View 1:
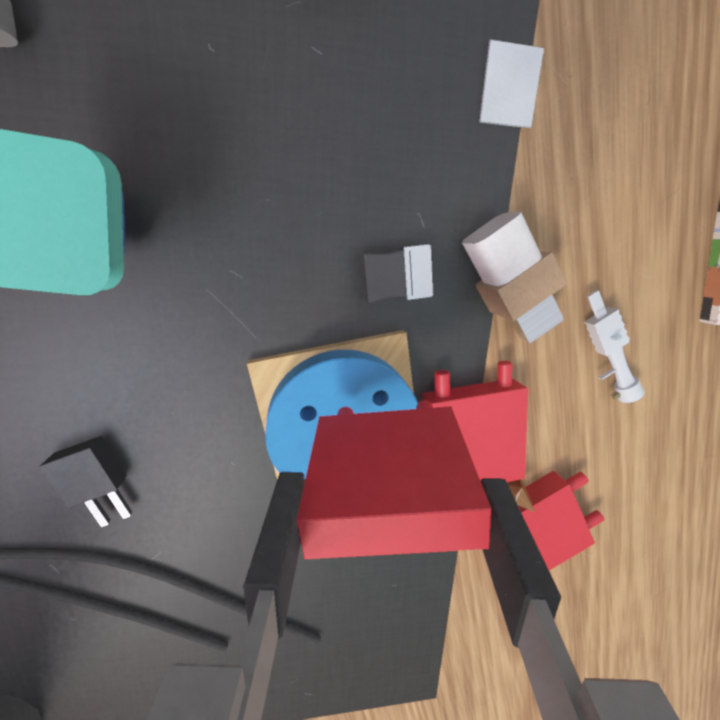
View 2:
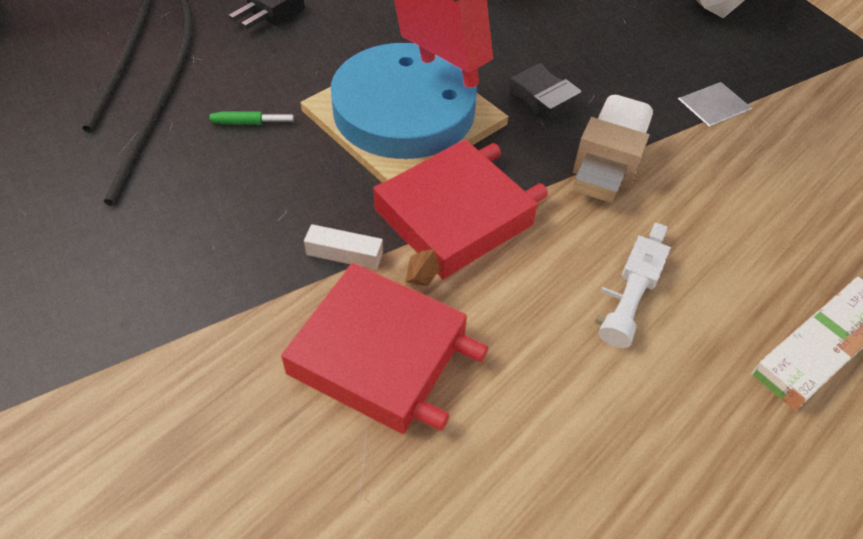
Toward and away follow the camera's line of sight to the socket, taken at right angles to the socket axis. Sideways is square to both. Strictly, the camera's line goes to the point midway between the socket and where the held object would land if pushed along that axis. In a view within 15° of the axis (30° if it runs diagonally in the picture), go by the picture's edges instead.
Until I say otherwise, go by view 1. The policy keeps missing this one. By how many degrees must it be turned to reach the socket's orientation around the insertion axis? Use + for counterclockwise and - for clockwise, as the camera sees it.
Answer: 3°

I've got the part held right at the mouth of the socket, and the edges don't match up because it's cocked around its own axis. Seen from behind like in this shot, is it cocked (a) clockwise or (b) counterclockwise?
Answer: a

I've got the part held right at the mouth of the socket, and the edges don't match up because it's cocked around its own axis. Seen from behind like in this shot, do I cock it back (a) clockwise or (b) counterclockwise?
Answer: b

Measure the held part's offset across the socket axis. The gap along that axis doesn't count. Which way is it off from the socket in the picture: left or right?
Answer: Right

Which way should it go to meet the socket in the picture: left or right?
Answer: Left

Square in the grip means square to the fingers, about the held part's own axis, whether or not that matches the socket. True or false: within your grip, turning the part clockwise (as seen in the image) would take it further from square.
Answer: False

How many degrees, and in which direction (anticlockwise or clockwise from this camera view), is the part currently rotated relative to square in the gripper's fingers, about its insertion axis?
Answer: 7°, anticlockwise

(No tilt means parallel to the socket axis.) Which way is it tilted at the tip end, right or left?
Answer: right

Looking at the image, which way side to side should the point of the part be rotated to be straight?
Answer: Left

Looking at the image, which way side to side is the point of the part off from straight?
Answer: Right
